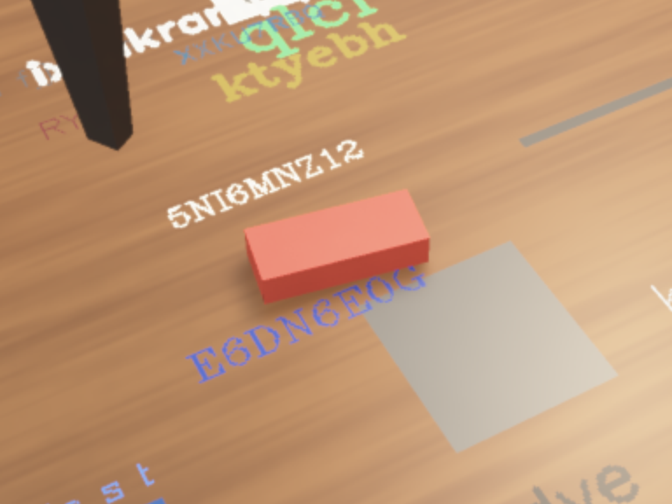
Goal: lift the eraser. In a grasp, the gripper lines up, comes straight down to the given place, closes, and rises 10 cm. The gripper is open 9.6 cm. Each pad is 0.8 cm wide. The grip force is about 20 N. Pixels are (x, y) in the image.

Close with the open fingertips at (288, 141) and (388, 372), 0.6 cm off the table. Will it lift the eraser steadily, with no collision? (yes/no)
yes
